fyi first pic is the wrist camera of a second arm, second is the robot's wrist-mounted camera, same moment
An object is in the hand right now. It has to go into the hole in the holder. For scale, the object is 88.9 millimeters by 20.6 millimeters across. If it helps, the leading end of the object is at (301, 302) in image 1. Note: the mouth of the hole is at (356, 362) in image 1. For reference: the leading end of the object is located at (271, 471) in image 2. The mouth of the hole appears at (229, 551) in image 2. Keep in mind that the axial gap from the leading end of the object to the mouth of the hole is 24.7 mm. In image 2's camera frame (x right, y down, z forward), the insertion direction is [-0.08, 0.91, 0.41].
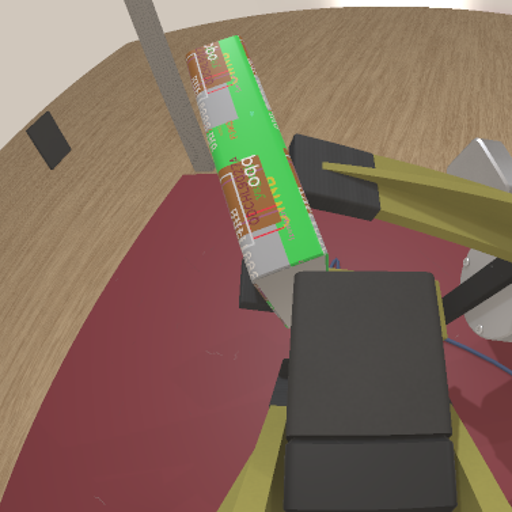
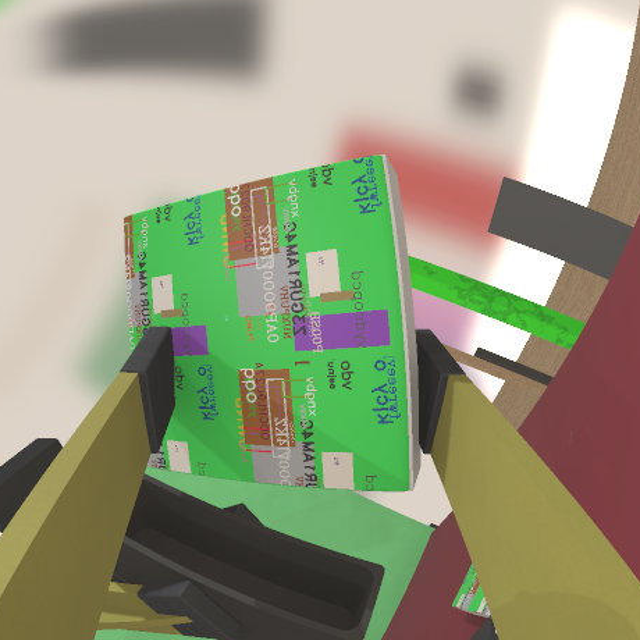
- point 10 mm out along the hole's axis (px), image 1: (355, 333)
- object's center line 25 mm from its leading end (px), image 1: (278, 238)
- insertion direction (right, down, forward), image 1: [0.00, 0.88, -0.47]
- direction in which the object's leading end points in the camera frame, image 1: [0.35, 0.93, -0.13]
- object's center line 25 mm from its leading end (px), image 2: (264, 393)
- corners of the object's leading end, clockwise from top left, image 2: (142, 466), (177, 450), (420, 464), (411, 492)
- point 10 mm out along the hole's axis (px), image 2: (229, 534)
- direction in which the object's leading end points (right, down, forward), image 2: [0.08, 1.00, -0.04]
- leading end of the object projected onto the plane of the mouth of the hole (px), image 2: (265, 518)
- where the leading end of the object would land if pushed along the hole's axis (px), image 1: (298, 368)

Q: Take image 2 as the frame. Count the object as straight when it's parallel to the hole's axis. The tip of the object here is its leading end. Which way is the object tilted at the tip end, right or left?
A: Right

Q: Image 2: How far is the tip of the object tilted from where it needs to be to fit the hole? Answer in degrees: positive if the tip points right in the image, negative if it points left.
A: +10°

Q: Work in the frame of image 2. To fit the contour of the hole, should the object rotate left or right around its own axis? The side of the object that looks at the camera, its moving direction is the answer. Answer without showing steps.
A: right

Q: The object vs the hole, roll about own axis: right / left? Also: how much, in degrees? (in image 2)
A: 3° left

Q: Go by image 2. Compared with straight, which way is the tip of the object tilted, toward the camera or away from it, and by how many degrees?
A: Toward the camera, 27°

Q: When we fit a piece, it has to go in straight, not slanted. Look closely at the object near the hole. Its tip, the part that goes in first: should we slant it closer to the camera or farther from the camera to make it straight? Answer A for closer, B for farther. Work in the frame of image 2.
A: B

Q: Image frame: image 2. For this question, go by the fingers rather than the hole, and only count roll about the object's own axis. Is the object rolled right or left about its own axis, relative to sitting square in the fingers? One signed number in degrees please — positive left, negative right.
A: +26

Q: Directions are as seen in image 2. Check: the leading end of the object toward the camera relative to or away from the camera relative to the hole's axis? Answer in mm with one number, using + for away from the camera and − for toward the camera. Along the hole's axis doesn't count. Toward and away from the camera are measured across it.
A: +15.4

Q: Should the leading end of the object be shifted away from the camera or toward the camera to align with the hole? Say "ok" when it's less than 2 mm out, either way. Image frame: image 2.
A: toward

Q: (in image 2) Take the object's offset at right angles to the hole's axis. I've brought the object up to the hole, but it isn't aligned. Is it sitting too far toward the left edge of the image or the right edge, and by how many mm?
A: The right edge, 11.1 mm

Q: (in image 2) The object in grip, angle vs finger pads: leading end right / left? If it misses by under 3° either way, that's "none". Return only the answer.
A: right

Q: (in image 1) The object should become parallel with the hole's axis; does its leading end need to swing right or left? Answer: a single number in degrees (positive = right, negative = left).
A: -21
